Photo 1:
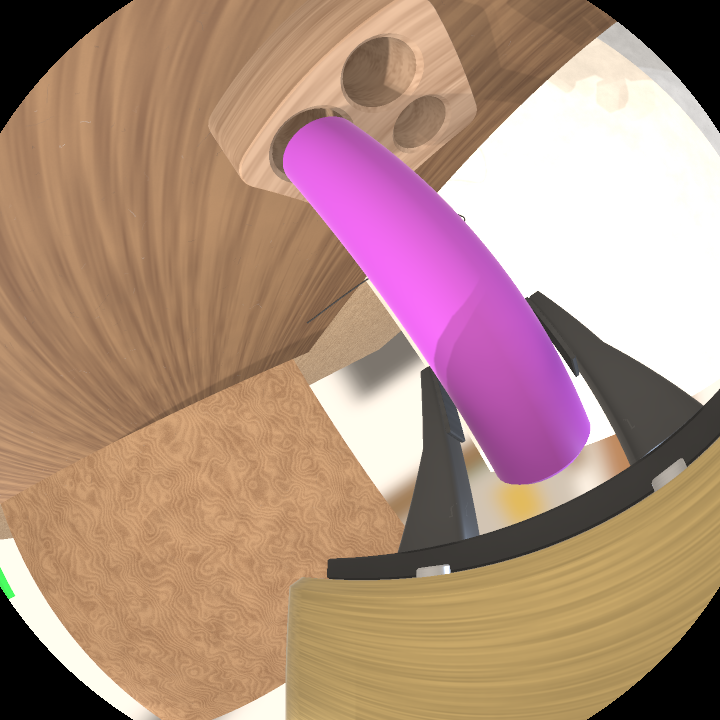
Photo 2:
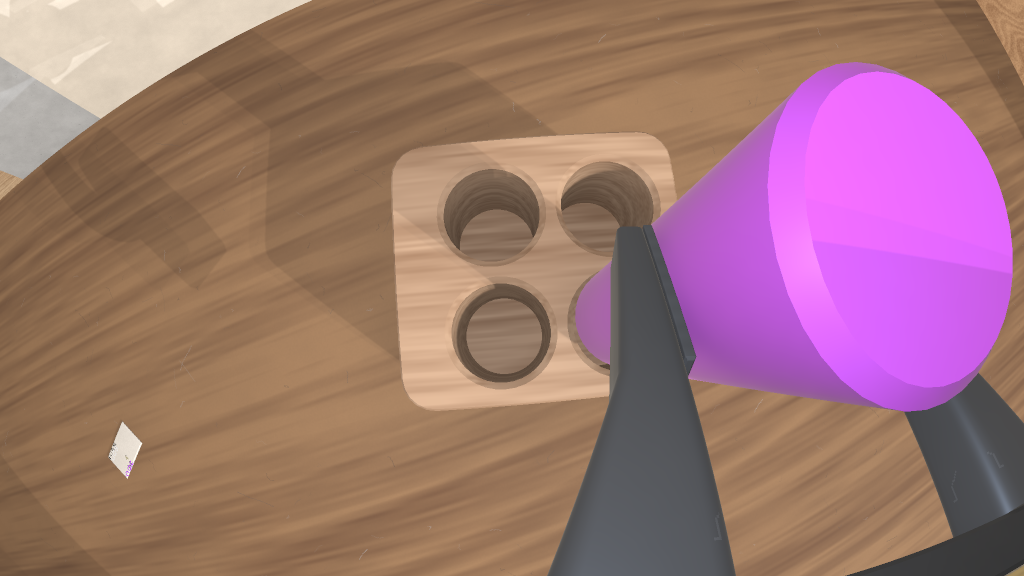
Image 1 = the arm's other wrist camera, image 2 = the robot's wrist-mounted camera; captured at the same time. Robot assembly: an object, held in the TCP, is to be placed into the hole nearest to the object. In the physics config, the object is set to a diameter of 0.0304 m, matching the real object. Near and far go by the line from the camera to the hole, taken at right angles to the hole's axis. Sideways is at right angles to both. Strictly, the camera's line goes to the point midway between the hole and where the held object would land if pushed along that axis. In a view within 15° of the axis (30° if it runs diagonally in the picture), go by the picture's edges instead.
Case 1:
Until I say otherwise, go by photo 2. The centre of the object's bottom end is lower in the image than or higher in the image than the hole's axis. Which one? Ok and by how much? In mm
1 mm higher
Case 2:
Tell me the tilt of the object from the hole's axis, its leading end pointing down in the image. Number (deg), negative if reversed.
0
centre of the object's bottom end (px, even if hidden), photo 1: [320, 150]
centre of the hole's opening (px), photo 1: [314, 146]
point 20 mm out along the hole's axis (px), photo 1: [343, 172]
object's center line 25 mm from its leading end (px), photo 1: [358, 186]
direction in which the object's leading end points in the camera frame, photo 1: [-0.54, -0.83, 0.12]
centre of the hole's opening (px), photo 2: [622, 321]
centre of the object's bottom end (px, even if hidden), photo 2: [623, 316]
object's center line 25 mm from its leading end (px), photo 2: [644, 310]
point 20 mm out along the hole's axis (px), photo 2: [638, 318]
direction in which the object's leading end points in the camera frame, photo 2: [0.00, 0.12, 0.99]
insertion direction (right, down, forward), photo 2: [0.00, 0.12, 0.99]
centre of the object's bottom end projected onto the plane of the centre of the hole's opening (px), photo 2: [622, 316]
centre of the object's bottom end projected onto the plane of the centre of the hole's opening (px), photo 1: [316, 147]
